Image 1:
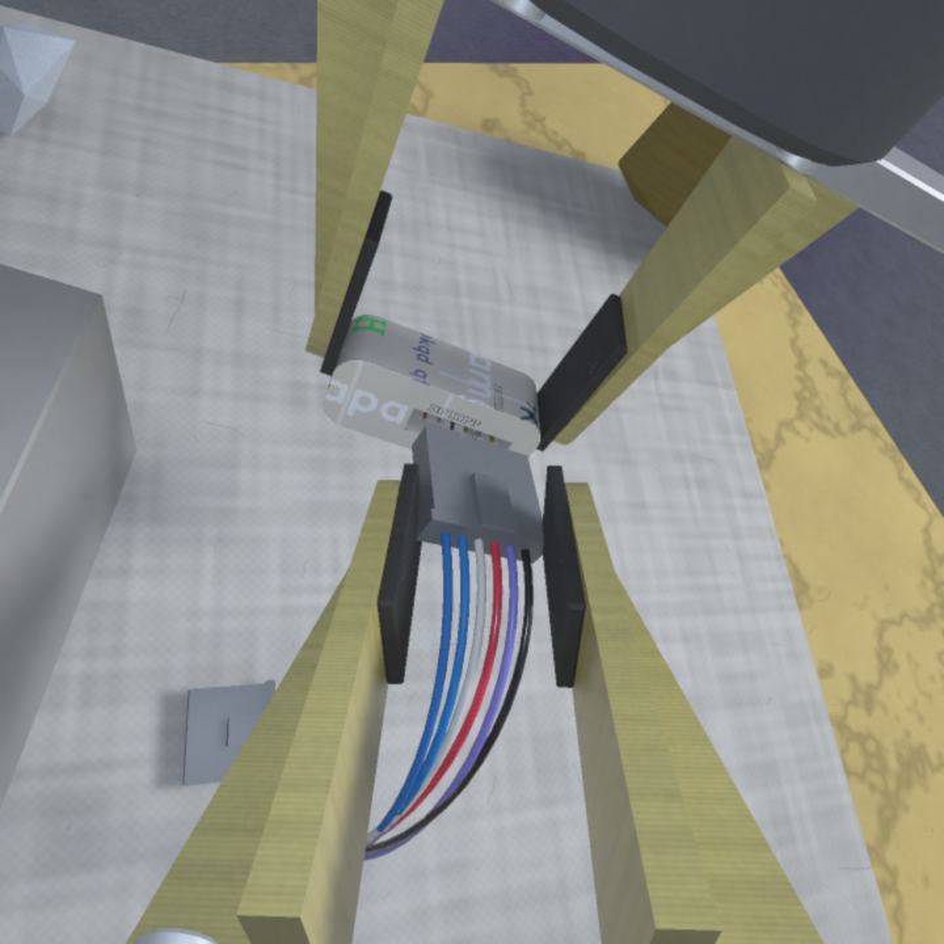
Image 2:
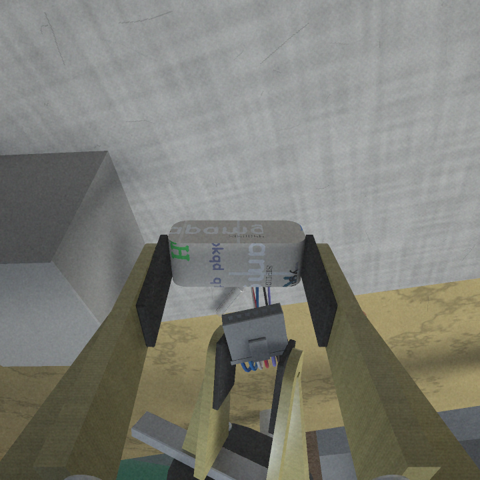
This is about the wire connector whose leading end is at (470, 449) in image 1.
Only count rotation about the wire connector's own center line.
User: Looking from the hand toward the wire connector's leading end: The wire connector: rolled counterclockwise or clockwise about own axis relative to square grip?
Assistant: clockwise
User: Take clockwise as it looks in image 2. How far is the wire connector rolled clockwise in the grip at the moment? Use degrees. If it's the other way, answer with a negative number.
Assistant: -30
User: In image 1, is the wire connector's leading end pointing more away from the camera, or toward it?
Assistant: away
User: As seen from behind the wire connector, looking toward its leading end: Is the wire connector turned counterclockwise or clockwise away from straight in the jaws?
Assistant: clockwise
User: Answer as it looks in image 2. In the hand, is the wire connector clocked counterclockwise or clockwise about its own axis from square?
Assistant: counterclockwise
